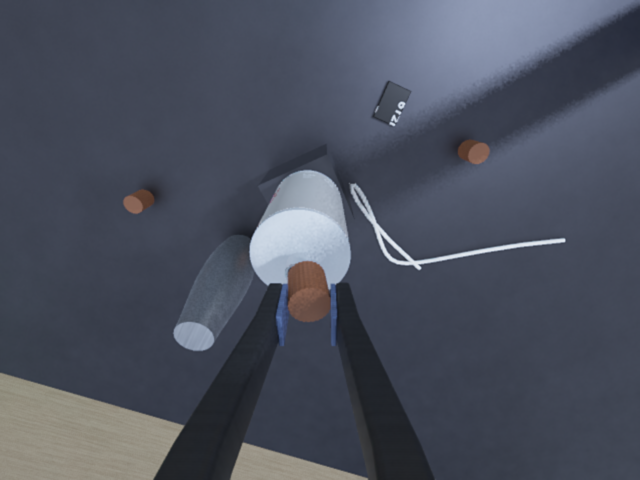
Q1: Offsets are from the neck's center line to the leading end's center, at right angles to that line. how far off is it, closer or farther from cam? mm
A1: closer, 2.5 mm
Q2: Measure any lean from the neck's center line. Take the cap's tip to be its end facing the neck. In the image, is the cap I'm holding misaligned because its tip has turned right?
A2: No
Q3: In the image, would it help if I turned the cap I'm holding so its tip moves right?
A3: Yes
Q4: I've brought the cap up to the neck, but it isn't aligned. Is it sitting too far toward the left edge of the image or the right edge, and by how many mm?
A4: The right edge, 4.3 mm
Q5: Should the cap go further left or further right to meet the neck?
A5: left
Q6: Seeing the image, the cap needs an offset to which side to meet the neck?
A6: The left
